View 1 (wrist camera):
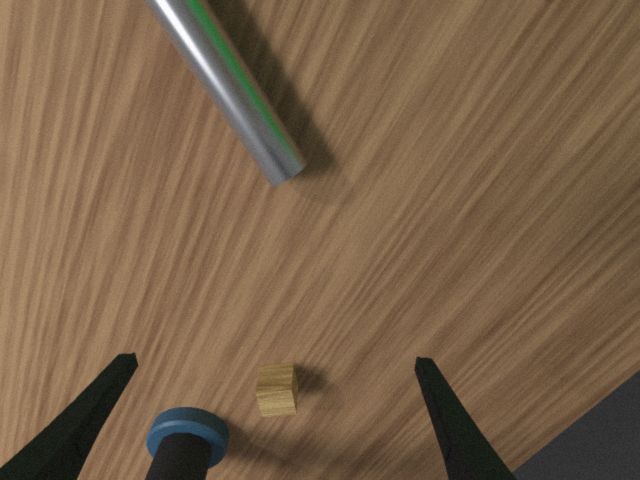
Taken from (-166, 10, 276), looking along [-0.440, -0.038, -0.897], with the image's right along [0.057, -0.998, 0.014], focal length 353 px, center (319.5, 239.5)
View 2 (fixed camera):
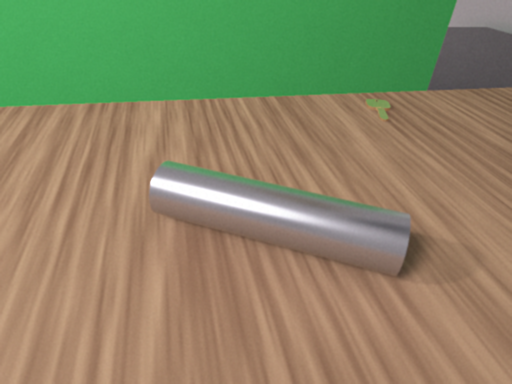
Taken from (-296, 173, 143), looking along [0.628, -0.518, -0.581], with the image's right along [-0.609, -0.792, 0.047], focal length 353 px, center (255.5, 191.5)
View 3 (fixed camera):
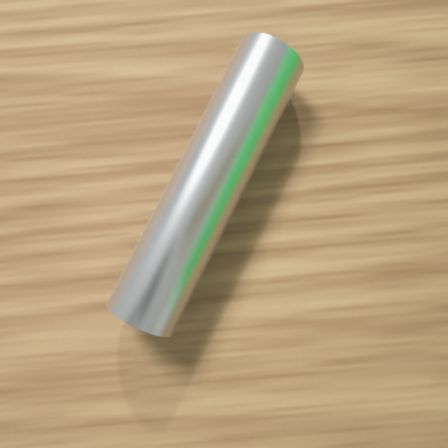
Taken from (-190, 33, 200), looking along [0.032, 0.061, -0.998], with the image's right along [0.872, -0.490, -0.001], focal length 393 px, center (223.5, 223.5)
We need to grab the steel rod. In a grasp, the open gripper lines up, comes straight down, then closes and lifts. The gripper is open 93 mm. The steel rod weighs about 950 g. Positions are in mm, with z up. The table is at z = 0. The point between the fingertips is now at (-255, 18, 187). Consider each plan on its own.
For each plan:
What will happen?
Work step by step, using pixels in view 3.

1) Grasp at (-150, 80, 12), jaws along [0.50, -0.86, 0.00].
Open fingertips: (166, 82) and (330, 177)
Their height above the table: 12 mm
Way in: clear.
The fingers overlap it by 22 mm from their tips.
Width at the pads: 33 mm
Once gripped, the pads press on it head-on.
Weight: about 950 g
Center of mass: (207, 184), 34 mm horizontally from the middle of where it's gripped
That's more twist than the pads can resist.
Answer: It swings in the fingers, since they grip too far from its center of mass.

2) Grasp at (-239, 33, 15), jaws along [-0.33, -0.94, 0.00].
Open fingertips: (116, 206) and (148, 405)
Their height above the table: 15 mm
Way in: clear.
The fingers overlap it by 18 mm from their tips.
They meet a corner or a slope.
That's too steep for friction to hold.
Answer: It slips out as the fingers close.

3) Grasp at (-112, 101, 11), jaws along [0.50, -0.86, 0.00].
Open fingertips: (213, 10) and (375, 101)
Their height above the table: 11 mm
Way in: clear.
Between the pads: nothing. They close 5 mm to the side of it.
Answer: The fingers miss it, and close on air.
